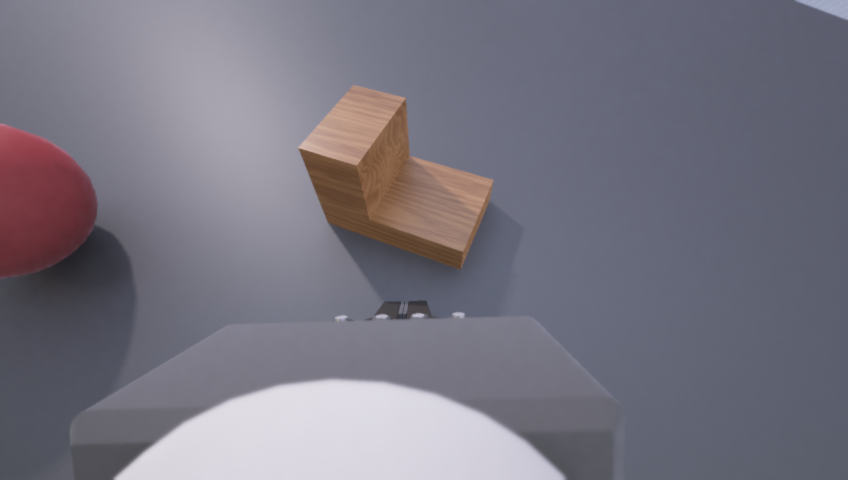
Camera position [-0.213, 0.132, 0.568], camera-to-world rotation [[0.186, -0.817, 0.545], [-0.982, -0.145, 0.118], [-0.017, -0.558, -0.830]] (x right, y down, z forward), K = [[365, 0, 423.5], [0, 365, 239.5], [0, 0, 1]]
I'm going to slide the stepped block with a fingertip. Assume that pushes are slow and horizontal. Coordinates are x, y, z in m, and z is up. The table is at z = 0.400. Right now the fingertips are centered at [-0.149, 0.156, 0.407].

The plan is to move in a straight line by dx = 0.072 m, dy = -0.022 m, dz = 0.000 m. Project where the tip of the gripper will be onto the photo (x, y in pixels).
[469, 202]

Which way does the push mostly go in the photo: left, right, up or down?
up

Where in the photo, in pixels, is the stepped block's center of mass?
[388, 180]

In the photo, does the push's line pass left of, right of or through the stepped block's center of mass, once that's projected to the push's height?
Right of it

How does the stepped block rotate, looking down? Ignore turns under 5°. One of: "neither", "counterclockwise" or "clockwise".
counterclockwise

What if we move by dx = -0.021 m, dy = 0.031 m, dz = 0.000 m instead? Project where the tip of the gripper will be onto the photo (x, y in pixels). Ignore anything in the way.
[327, 345]

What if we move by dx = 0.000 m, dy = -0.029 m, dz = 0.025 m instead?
[472, 300]
